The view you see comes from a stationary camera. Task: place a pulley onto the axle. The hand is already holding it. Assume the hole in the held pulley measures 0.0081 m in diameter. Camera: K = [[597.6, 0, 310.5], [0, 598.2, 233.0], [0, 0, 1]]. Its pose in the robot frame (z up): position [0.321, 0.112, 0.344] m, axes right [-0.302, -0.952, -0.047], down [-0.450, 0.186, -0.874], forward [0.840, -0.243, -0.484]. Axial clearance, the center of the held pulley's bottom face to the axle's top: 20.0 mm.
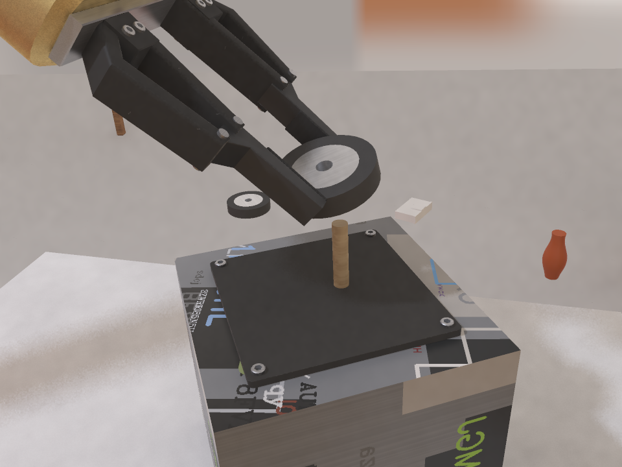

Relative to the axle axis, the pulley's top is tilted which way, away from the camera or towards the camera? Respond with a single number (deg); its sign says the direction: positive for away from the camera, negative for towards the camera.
-13

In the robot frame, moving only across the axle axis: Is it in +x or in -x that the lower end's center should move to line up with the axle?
-x

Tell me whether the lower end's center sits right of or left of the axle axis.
Left

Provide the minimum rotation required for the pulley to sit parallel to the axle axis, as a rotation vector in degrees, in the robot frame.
[15, 8, 0]

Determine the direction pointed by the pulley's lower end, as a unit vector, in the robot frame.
[0.14, -0.26, -0.96]

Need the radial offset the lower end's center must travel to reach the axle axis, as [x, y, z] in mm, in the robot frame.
[-2.3, -3.6, 0.0]

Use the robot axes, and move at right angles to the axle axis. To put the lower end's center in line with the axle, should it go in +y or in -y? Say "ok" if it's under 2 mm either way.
-y

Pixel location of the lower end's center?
(329, 185)

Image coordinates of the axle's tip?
(339, 223)

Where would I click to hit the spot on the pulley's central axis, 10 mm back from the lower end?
(324, 168)

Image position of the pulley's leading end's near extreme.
(333, 218)

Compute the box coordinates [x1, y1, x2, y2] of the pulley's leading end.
[280, 153, 381, 219]

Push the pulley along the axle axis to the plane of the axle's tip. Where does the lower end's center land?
(331, 222)
